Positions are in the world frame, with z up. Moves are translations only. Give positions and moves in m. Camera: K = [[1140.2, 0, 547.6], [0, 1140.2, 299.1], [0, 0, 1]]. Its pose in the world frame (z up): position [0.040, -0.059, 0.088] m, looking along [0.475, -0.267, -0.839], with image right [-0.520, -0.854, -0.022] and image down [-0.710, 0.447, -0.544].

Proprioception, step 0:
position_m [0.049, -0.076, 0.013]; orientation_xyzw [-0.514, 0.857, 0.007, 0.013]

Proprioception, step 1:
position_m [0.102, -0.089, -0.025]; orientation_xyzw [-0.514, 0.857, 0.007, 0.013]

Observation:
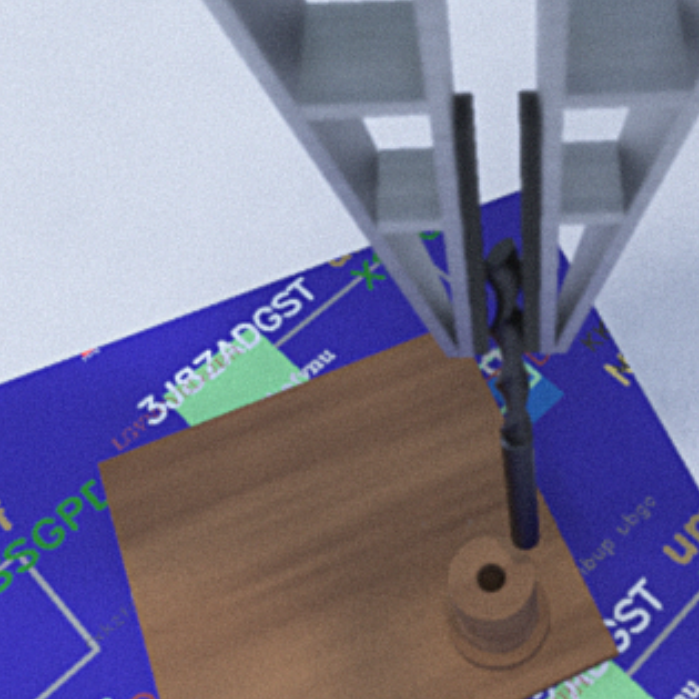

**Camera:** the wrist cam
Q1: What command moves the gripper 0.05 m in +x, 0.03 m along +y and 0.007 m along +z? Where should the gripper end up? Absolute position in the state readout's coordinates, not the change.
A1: [0.152, -0.059, -0.018]
